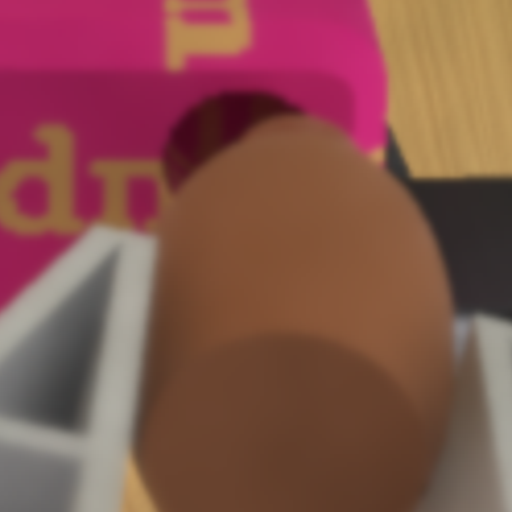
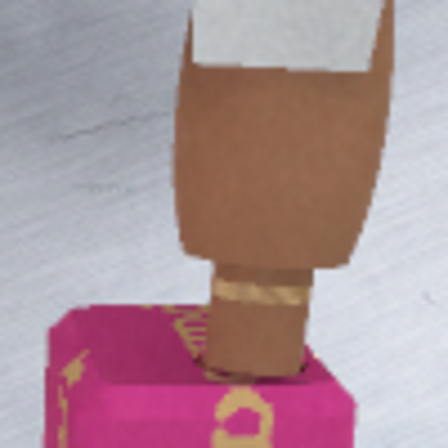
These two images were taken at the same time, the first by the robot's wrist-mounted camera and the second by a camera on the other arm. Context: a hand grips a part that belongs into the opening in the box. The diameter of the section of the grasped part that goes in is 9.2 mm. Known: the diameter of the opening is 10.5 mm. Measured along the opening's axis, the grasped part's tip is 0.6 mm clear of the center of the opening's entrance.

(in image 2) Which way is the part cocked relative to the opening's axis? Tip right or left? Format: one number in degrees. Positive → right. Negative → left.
-2
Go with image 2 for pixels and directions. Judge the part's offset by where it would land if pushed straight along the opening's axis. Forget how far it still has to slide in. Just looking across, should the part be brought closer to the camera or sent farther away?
farther away
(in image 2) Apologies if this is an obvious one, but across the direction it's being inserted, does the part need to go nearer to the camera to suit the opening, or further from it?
further
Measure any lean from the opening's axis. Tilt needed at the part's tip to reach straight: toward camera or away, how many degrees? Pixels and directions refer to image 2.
Away, 6°
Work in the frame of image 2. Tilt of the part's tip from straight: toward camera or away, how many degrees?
Toward, 6°
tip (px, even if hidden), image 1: [296, 178]
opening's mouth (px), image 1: [242, 164]
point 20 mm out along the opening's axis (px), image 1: [264, 318]
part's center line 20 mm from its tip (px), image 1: [290, 315]
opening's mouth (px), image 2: [250, 362]
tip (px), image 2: [252, 366]
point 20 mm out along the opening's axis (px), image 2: [267, 153]
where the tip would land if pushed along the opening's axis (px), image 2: [251, 372]
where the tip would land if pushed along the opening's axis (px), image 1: [296, 173]
